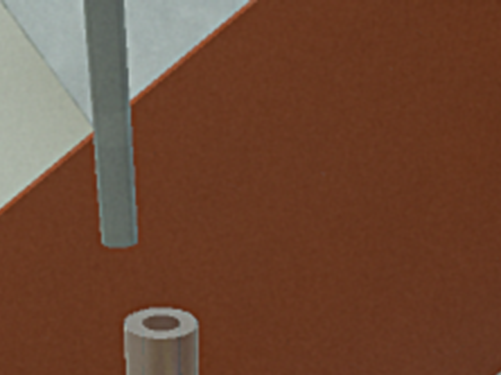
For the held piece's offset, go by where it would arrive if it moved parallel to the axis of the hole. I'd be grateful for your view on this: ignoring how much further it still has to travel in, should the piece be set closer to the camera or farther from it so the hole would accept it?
farther
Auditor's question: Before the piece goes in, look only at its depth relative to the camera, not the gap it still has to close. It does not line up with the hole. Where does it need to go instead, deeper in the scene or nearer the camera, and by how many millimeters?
Deeper in the scene, 2 mm
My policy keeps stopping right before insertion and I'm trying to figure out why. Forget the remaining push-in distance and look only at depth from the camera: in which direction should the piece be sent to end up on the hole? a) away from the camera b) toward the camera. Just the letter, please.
a
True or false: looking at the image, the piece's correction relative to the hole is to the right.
True
